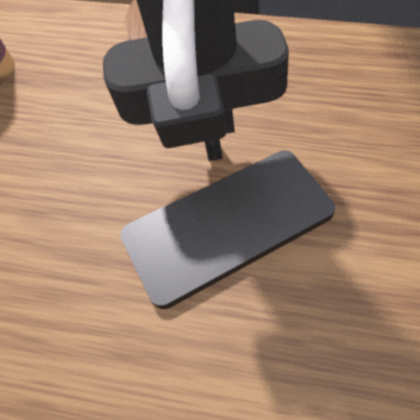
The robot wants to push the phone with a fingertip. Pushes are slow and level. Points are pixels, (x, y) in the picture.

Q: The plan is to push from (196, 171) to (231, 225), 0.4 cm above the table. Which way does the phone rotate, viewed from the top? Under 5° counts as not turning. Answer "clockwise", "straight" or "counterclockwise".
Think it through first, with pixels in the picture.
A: In the picture, it goes mostly down.
The center of mass is at (229, 222).
The push's line passes through the center of mass.
Pushing down, through the center of mass, slides it with almost no turn.
Answer: straight
